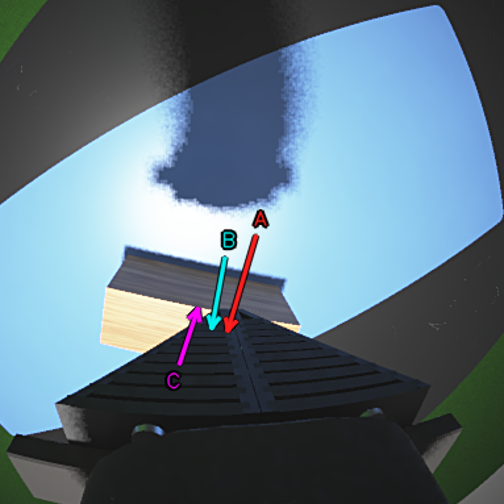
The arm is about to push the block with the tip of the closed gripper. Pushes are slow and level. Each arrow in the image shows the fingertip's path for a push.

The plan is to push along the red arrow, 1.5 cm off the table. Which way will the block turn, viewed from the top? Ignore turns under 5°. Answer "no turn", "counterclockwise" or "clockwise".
clockwise
